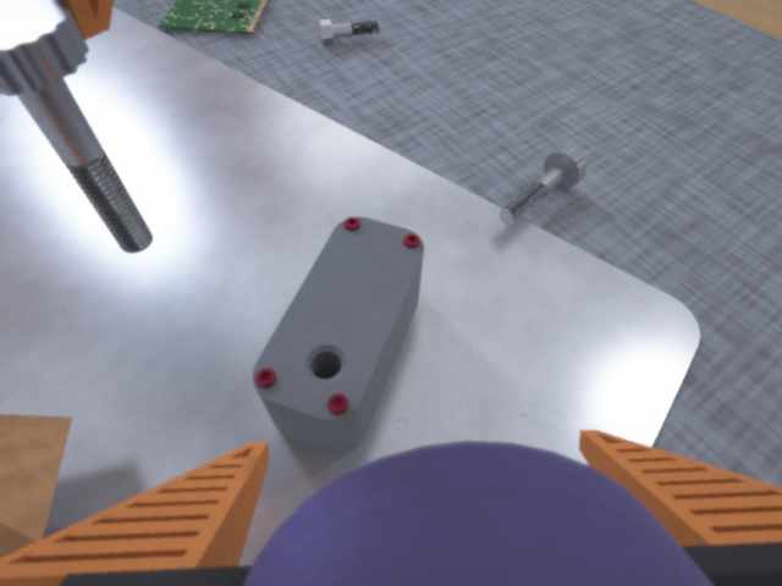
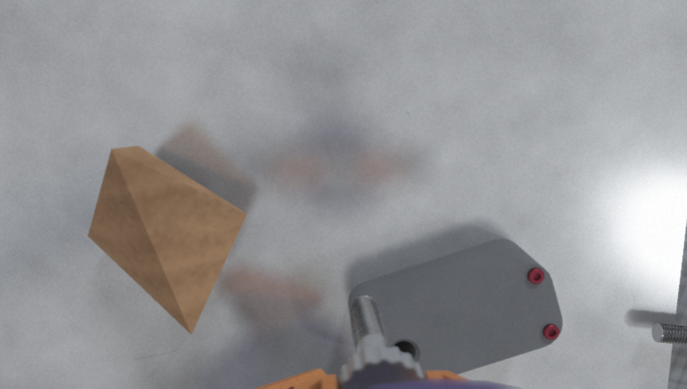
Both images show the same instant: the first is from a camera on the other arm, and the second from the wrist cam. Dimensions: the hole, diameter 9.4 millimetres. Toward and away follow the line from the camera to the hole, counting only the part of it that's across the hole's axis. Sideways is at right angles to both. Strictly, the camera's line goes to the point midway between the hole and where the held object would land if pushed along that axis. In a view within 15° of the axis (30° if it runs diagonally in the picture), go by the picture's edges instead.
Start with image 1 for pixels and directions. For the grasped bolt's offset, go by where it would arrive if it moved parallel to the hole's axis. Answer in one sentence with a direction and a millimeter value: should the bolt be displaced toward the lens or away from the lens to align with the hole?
It should be displaced 26.4 mm toward the lens.
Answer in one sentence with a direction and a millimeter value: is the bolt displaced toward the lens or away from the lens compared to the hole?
It is displaced 26.4 mm away from the lens.
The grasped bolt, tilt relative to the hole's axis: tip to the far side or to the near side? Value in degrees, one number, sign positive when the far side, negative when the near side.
0
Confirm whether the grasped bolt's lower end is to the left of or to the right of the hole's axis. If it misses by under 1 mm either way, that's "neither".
left
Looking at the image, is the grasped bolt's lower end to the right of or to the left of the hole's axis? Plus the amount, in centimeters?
3.13 cm left
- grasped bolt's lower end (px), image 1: (137, 241)
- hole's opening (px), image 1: (325, 362)
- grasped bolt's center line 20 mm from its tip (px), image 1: (95, 175)
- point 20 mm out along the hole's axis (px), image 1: (318, 328)
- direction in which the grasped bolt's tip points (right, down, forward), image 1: [-0.02, 0.57, 0.82]
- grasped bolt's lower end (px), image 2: (364, 308)
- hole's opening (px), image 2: (403, 354)
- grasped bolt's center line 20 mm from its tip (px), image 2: (370, 338)
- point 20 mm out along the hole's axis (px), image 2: (411, 381)
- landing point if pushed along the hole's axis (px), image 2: (355, 259)
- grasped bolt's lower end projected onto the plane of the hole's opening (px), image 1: (197, 337)
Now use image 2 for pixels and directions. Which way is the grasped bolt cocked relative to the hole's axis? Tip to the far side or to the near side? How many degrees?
0°
